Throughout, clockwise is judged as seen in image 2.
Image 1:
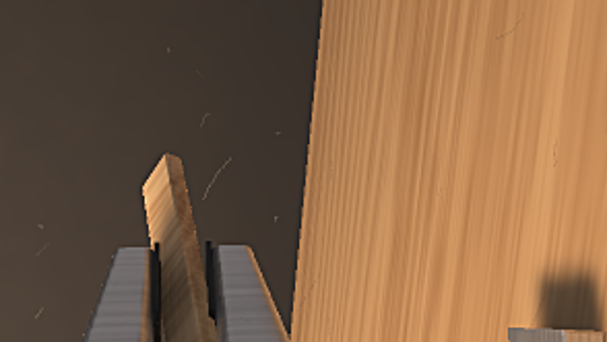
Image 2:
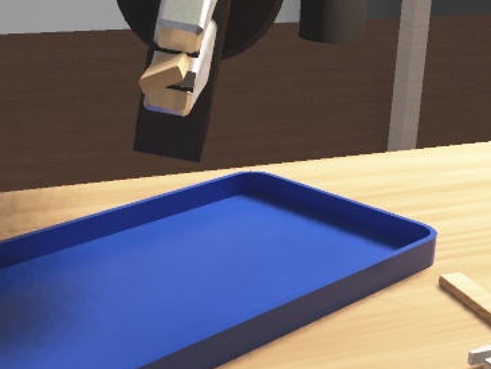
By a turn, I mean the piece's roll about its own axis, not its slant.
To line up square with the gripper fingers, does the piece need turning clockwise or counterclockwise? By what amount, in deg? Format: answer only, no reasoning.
31° clockwise

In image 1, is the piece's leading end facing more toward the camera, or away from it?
away
